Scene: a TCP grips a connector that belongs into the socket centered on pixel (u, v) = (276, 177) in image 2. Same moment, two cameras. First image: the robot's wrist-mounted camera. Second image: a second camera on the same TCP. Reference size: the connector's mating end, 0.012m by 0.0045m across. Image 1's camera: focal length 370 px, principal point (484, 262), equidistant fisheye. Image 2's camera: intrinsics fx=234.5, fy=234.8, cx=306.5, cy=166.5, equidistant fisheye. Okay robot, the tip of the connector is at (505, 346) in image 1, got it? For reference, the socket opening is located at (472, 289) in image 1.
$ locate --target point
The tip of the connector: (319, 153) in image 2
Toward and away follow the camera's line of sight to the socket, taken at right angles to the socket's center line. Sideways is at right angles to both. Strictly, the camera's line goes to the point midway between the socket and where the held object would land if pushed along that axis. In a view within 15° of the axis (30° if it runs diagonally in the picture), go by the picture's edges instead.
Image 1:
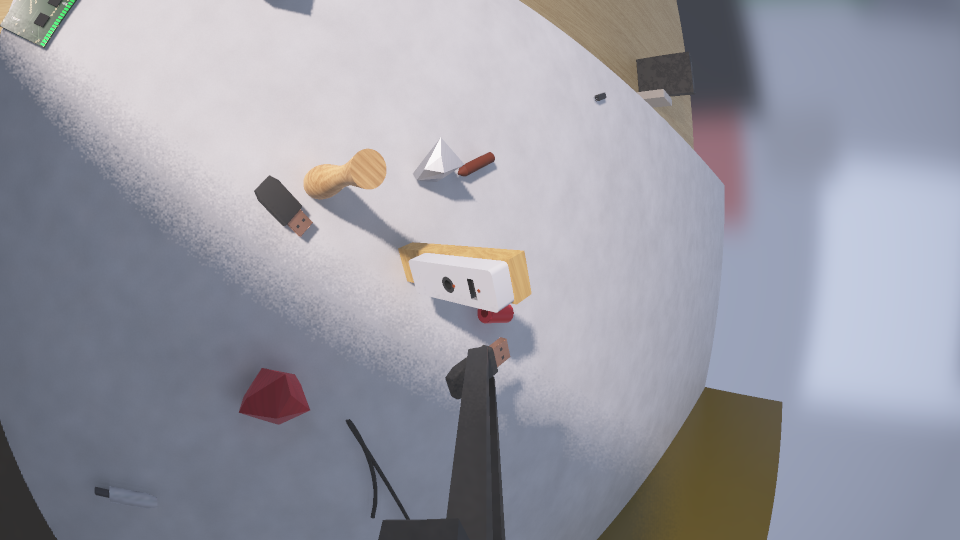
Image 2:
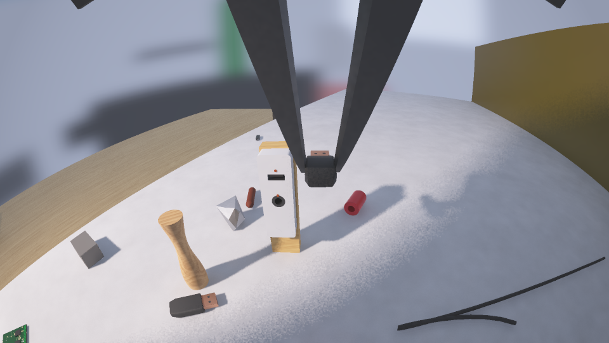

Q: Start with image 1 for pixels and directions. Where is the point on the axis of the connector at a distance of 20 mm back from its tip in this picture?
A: (480, 366)
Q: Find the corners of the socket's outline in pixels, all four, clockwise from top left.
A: (466, 278), (472, 279), (477, 300), (471, 299)
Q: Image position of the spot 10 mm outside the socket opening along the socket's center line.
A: (459, 297)
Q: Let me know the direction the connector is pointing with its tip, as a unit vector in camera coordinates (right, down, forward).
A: [0.67, -0.37, 0.64]
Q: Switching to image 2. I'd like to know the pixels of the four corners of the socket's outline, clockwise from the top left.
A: (267, 174), (284, 174), (285, 180), (267, 180)
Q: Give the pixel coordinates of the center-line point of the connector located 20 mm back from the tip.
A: (320, 165)
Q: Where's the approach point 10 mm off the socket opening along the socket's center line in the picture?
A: (273, 184)
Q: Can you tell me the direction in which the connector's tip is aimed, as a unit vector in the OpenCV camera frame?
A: [0.04, -0.41, 0.91]
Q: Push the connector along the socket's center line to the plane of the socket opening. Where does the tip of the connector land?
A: (319, 152)
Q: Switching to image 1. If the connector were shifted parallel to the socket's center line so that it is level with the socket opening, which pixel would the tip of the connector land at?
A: (507, 345)
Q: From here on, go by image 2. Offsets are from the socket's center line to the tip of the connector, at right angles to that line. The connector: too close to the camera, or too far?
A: Too close
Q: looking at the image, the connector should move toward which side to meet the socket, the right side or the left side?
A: the left side
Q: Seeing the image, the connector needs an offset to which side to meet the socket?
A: The left
